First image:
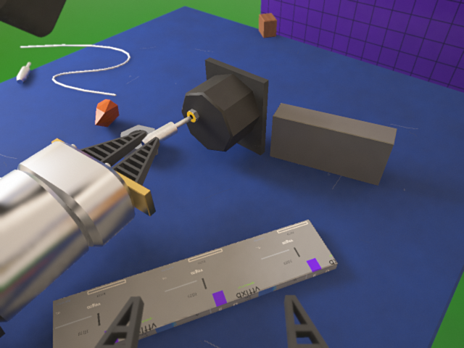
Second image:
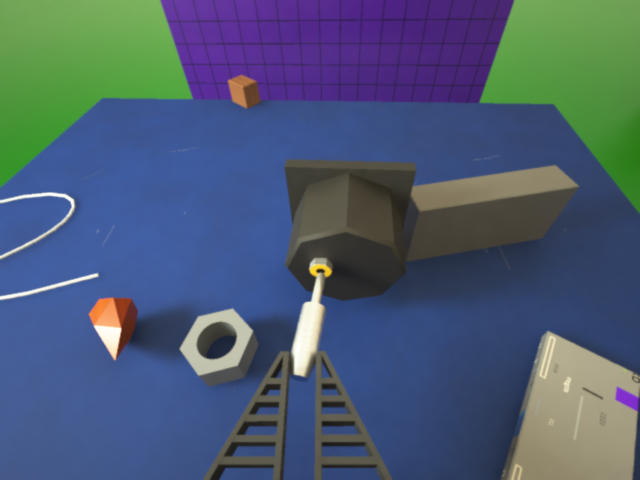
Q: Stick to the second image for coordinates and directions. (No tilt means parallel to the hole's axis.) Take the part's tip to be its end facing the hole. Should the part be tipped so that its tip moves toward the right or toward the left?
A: Its tip should move toward the left.
